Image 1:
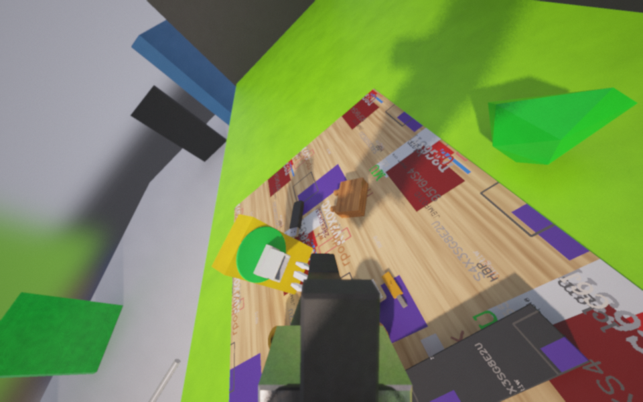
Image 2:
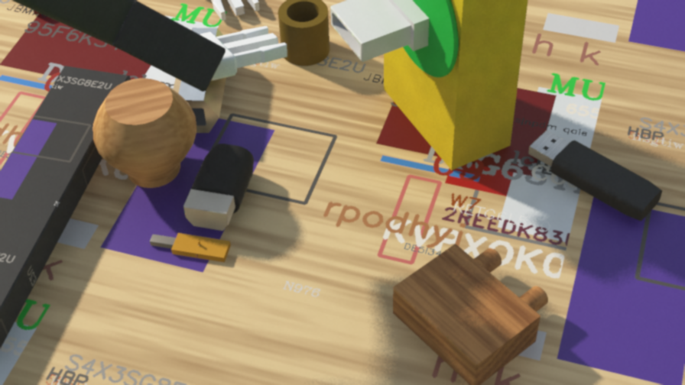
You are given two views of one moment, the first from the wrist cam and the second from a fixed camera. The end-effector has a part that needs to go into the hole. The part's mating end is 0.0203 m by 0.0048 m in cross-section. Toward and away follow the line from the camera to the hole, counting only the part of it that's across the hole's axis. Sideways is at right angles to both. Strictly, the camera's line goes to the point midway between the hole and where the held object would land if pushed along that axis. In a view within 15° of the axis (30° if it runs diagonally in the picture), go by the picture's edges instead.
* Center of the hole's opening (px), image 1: (282, 267)
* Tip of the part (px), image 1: (296, 273)
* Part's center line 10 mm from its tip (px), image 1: (303, 277)
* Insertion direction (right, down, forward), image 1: [-0.73, -0.05, 0.68]
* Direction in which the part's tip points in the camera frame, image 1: [-0.64, -0.03, 0.77]
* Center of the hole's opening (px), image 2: (345, 34)
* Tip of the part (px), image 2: (276, 41)
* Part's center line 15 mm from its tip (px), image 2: (237, 50)
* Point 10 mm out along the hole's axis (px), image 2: (321, 42)
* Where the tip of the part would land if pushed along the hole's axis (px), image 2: (345, 16)
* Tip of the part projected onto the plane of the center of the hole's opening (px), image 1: (275, 264)
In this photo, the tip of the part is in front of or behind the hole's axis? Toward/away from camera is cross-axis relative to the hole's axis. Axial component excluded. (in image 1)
In front
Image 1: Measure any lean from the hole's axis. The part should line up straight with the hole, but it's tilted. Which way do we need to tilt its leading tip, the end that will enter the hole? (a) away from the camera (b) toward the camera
b
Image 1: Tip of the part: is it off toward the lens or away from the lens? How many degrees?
Away from the lens, 7°
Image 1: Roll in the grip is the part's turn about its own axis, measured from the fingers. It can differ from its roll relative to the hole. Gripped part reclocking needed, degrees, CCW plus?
+15°
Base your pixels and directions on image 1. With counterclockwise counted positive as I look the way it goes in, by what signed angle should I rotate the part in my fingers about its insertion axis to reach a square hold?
15°
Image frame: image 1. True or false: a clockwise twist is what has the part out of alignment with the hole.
False
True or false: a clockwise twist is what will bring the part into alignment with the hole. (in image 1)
True
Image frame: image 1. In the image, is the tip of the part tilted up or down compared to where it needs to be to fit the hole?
up
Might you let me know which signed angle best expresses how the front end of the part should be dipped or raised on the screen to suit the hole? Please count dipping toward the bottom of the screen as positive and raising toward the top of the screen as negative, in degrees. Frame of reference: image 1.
+2°
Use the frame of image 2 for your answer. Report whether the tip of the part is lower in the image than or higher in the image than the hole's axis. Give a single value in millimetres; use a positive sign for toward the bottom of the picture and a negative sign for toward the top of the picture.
-6.1
